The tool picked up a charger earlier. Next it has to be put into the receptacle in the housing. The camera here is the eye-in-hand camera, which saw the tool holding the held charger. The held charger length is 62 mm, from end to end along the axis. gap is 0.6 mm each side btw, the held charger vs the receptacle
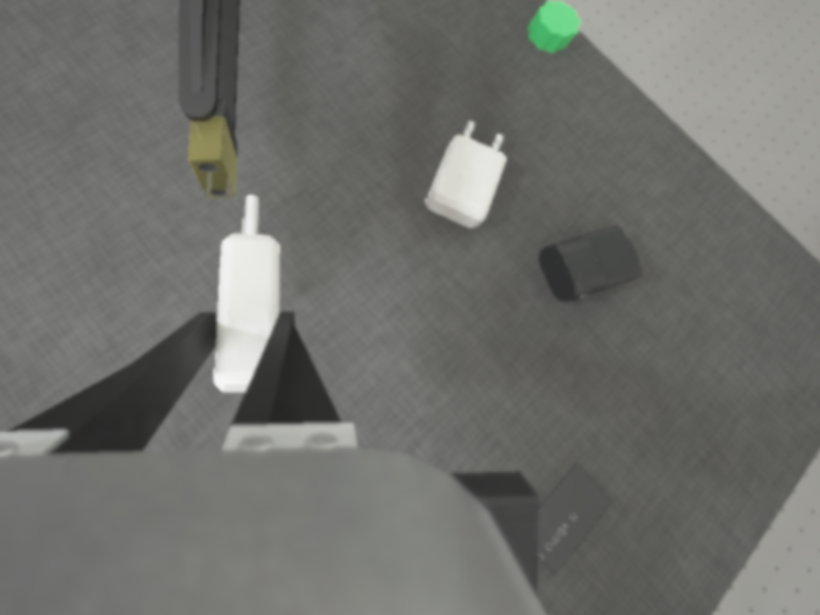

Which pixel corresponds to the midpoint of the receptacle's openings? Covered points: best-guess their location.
(213, 180)
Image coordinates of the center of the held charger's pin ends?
(250, 208)
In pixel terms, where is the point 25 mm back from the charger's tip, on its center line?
(247, 275)
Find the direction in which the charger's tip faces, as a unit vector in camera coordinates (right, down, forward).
[-0.02, -0.94, 0.33]
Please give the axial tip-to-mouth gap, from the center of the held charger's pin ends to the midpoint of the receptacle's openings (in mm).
7.4
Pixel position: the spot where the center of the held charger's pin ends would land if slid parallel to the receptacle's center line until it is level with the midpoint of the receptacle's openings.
(250, 189)
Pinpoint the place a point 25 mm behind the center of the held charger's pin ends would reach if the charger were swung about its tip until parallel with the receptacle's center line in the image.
(247, 275)
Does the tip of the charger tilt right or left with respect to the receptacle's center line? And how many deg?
0 degrees
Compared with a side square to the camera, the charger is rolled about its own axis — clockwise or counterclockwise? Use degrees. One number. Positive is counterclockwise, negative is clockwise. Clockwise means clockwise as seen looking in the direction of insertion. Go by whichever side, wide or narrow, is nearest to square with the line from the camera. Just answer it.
-3
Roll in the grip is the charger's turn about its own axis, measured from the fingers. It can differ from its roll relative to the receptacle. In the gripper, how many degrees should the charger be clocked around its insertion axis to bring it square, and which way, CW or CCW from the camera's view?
12° CCW
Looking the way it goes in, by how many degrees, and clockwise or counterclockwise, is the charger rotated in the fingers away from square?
It's rotated 12° clockwise away from square.
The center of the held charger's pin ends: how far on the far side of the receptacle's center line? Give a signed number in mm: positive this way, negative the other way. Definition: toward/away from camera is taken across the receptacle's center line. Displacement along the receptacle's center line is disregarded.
4.8
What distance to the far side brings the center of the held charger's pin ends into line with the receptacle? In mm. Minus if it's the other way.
-4.8
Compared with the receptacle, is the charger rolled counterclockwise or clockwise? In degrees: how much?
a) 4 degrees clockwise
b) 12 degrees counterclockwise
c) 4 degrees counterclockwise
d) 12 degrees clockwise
d
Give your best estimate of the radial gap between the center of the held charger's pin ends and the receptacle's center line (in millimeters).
13.8
